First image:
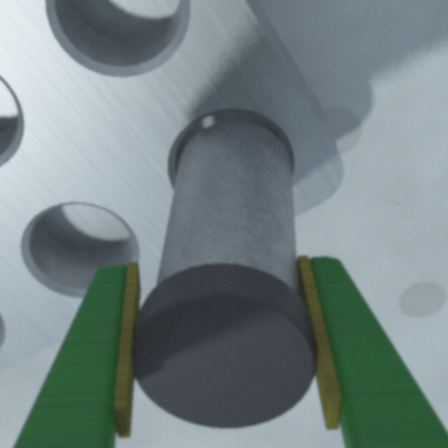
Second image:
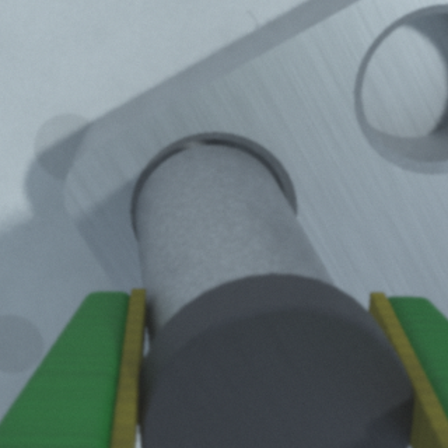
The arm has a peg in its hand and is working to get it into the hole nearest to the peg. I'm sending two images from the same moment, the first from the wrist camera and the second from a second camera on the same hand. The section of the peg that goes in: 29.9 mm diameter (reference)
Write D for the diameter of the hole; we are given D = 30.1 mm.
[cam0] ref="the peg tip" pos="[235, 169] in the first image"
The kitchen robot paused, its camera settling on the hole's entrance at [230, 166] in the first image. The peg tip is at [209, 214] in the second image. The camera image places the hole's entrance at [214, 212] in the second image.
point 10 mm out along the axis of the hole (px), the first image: [232, 186]
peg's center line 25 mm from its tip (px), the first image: [231, 221]
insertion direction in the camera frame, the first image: [-0.02, -0.57, 0.82]
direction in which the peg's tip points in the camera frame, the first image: [0.07, -0.56, 0.82]
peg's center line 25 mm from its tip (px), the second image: [225, 265]
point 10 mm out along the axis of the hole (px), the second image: [215, 230]
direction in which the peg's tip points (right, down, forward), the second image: [-0.10, -0.33, 0.94]
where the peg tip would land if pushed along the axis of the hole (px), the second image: [209, 211]
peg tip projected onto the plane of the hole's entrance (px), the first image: [234, 167]
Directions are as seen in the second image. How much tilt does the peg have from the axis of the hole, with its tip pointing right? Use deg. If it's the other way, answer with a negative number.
-5.0
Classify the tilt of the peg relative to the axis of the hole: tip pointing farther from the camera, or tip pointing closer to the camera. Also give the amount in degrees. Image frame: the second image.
0.9 degrees closer
